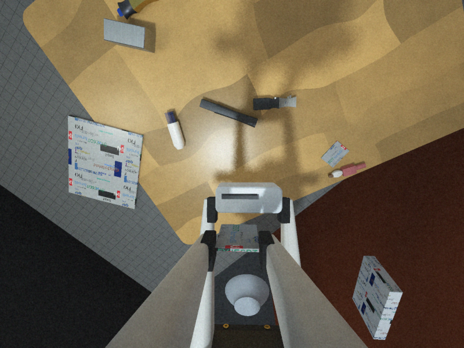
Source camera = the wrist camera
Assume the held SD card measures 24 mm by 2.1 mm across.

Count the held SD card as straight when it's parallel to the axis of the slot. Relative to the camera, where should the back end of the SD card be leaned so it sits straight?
Toward the camera
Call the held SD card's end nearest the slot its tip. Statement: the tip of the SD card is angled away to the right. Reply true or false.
true
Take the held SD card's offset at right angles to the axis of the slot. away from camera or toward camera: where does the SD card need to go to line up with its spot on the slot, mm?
toward camera, 19.7 mm
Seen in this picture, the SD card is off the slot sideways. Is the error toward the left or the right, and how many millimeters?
Toward the left, 1.6 mm
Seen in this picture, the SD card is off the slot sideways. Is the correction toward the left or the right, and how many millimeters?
Toward the right, 1.6 mm
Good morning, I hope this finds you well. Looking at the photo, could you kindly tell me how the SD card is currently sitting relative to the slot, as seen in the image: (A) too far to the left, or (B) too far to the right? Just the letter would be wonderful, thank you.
A
